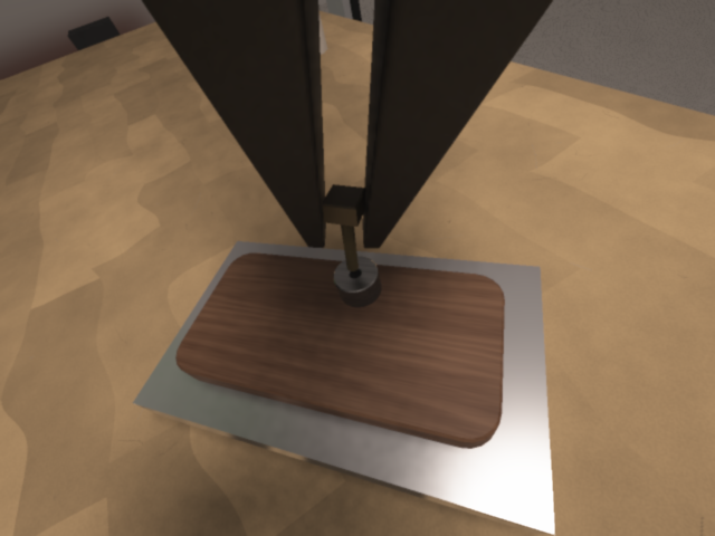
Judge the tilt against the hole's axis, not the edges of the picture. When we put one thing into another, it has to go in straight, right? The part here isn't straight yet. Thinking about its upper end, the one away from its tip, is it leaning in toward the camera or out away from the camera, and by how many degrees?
Out away from the camera, 2 degrees.
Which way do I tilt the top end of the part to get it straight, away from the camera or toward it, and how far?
Toward the camera, 2 degrees
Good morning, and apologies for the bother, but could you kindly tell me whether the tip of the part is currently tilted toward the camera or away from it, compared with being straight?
Toward
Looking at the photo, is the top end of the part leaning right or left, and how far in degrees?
Right, 8°
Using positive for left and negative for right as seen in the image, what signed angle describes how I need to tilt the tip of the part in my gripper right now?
-8°
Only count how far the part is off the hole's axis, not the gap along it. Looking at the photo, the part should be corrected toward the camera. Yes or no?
No
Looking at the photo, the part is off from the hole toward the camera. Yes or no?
Yes
